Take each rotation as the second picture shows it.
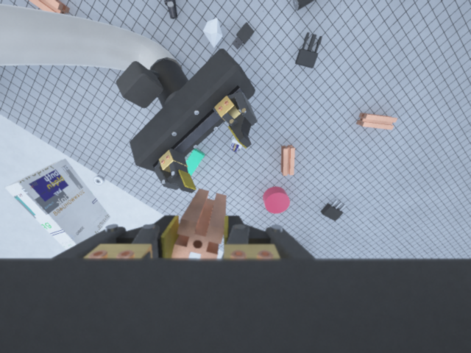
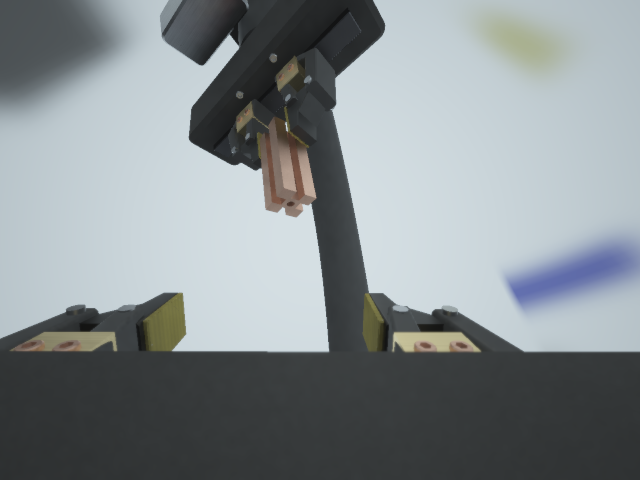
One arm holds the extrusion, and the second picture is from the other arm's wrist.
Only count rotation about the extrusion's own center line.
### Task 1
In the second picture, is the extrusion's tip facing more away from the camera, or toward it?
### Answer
Toward

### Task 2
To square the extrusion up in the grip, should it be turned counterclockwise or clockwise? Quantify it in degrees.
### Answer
Clockwise, 15°

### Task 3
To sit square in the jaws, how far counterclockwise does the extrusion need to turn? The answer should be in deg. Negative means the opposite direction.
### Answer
-15
